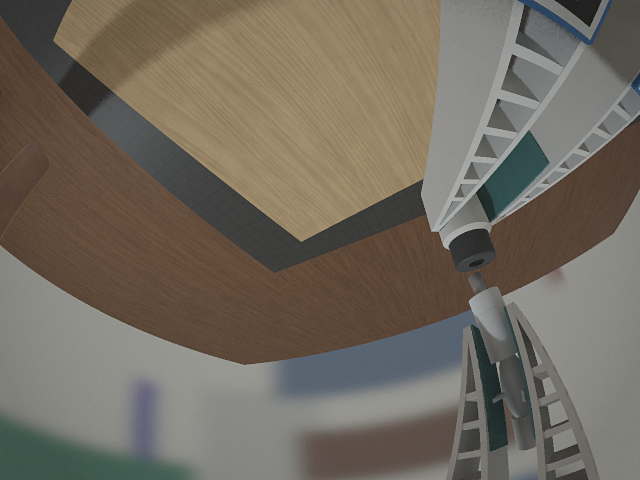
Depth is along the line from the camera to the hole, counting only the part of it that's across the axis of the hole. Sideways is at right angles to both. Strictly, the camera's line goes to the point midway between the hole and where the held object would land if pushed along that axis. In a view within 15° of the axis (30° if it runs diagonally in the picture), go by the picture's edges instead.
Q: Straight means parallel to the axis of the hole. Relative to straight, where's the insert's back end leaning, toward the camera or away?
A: It's leaning toward the camera.
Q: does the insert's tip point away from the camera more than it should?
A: yes
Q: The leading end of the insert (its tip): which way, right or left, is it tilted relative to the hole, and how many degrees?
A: Left, 8°
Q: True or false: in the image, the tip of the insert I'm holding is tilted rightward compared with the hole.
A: False
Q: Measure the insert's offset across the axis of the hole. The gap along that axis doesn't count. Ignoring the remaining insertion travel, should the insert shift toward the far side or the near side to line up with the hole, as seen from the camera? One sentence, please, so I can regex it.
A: It should shift toward the near side.
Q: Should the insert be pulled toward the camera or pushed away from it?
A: pulled
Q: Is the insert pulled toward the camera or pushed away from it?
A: pushed
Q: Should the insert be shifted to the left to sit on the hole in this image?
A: No
